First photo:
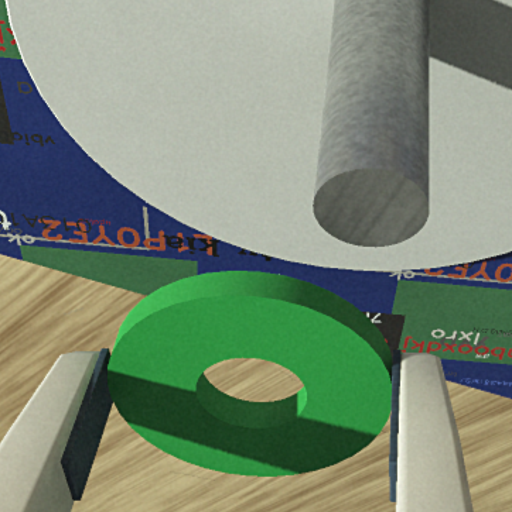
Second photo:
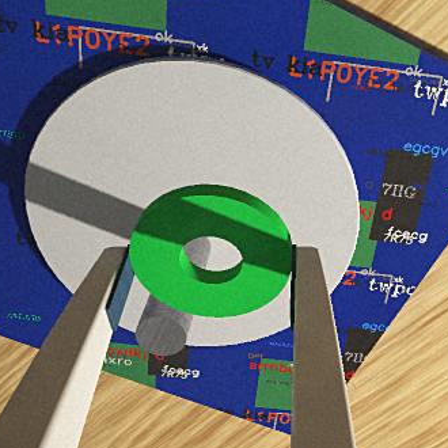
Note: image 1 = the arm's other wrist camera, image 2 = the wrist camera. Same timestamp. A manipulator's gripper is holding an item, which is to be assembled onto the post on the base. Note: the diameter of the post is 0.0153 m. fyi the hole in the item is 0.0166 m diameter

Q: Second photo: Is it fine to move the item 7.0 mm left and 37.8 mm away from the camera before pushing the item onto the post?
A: Not yet. Tilt the item's rear end 2° left and 6° towards the camera, pivoting on its leading end. Then make that move, and push it straight on.

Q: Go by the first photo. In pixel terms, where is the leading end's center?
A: (255, 368)

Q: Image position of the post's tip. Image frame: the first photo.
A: (371, 209)

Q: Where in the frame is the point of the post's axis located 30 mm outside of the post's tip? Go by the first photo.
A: (361, 407)

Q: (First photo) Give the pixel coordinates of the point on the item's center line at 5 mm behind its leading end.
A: (251, 393)

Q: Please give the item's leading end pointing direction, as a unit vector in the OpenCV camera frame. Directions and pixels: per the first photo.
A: [0.00, -0.65, 0.76]

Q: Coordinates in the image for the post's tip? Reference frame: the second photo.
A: (160, 336)

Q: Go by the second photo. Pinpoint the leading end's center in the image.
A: (213, 248)

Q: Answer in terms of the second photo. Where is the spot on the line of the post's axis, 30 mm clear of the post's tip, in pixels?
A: (132, 421)

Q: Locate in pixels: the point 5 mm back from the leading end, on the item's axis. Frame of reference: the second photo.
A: (211, 260)

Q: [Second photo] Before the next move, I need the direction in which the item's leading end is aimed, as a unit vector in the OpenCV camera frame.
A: [0.00, -0.54, 0.84]

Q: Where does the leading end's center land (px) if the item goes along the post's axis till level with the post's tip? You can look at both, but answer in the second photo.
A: (215, 242)

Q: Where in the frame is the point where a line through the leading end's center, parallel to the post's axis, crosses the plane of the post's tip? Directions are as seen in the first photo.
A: (257, 354)

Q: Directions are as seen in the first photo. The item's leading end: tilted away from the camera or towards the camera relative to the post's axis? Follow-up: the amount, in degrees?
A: away, 7°
